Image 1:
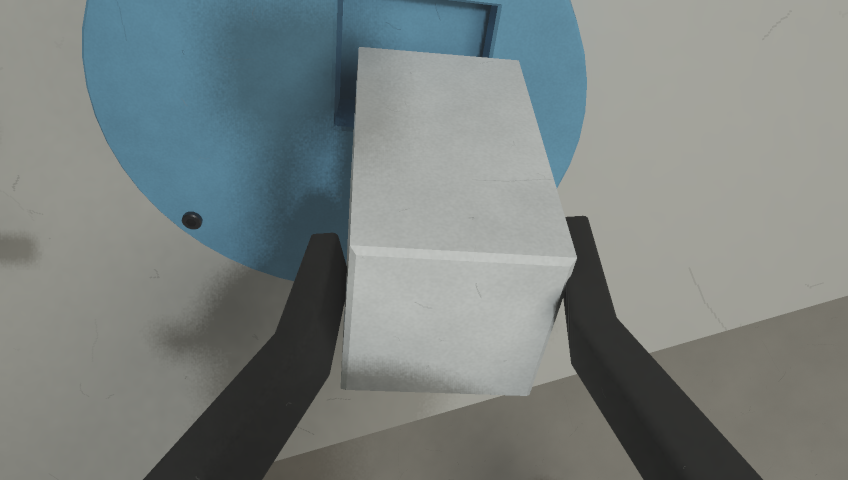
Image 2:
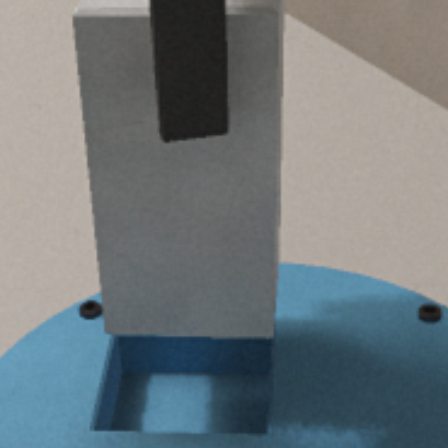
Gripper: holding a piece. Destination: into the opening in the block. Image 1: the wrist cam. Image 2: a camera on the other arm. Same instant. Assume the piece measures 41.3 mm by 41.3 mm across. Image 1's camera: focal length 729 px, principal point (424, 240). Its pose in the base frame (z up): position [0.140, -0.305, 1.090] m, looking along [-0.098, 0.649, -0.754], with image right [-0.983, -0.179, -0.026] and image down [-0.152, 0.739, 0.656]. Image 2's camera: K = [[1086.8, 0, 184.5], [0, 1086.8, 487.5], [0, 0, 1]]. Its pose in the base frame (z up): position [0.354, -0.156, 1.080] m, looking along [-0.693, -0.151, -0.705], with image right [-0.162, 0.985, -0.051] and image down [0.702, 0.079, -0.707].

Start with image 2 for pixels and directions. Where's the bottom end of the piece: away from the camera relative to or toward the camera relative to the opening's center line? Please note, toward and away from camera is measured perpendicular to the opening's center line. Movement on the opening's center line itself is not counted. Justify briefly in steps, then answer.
Image 2: tip at (196, 295), opening at (187, 374)
Image 1: tip at (429, 120), opening at (410, 71)
Let g be the gap along the axis, d the offset away from image 2's camera, and s the offset to the right in image 2
s ≈ 3.7 mm
In image 2 it looks 20.2 mm out along the axis: 0.78 g + 0.63 d - 0.01 s = 20.2
In image 1 it looks 6.3 mm across the axis (right is positive): 1.0 d + 0.1 s = 6.3
Solving: g = 21.2 mm, d = 5.9 mm
So: away

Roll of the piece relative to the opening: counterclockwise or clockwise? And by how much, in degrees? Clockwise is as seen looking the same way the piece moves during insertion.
clockwise, 1 degree

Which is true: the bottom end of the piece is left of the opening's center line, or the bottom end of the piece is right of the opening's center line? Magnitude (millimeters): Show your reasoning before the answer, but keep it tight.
Tip at (196, 295), opening at (187, 374)
Gap along the axis ≈ 21.1 mm
Pushed straight in, it lands at (200, 359)
Its miss has a component of 13.7 px right
Scale that way ≈ 3.7 px/mm
Offset = 13.7 / 3.7 = 3.7 mm
So: right, 3.7 mm

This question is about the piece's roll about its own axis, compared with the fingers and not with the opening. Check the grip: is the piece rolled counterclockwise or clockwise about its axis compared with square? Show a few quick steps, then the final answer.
Across its tip, its midline runs from (122, 294) to (272, 296)
Square in the fingers, that would run from (121, 304) to (270, 286)
So it's rolled about 15° clockwise
So: clockwise

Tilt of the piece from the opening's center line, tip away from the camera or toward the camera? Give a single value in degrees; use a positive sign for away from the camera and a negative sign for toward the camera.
-4

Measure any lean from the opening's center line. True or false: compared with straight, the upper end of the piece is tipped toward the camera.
False
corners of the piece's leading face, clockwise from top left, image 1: (363, 49), (512, 61), (486, 180), (355, 172)
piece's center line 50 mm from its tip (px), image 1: (441, 240)
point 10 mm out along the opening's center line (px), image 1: (409, 87)
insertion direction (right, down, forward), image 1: [0.03, -0.66, 0.75]
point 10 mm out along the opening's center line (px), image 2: (185, 344)
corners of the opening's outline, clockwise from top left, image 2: (116, 324), (272, 325), (267, 431), (93, 428)
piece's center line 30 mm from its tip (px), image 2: (192, 186)
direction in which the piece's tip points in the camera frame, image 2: [0.04, 0.76, 0.65]
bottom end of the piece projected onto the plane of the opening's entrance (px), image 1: (431, 82)
